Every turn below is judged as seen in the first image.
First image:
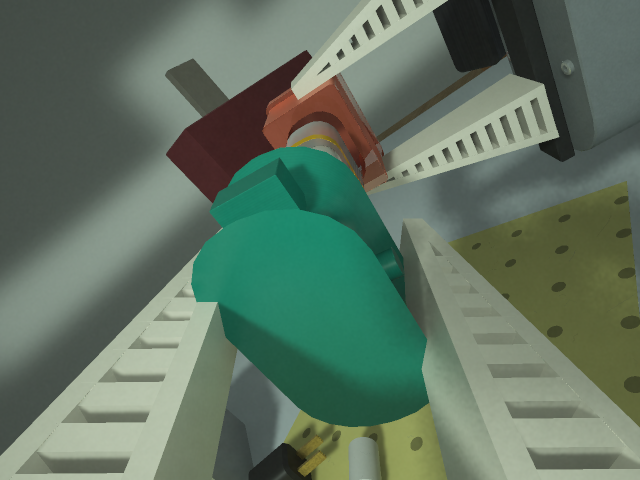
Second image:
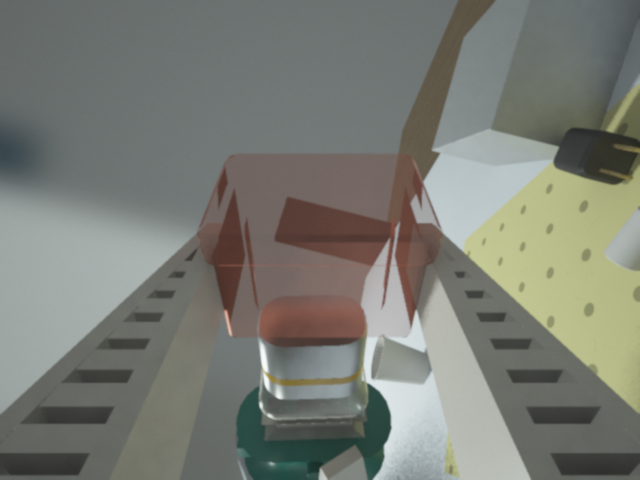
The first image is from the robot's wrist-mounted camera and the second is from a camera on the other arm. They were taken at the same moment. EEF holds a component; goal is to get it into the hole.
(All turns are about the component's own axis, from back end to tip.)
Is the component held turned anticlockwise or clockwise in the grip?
Anticlockwise
